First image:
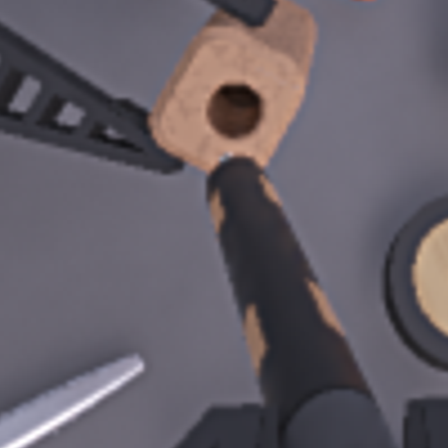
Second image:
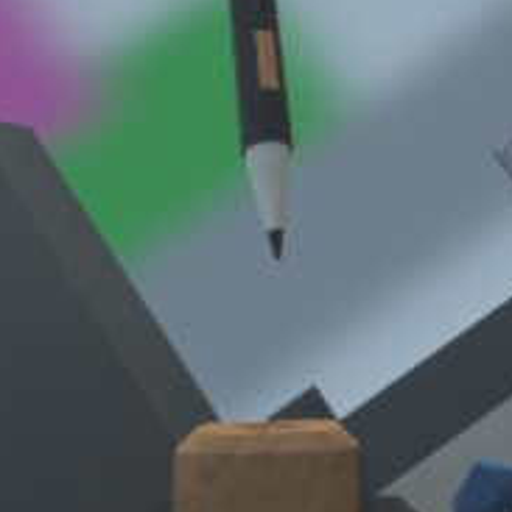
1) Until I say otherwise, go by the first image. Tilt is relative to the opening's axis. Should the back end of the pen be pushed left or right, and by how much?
Left, 11.2°

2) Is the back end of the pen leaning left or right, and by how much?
Right, 11.2°

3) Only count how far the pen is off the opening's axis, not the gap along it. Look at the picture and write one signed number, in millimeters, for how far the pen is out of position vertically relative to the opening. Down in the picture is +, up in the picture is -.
+1.9 mm

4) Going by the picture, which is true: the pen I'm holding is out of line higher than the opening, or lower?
lower
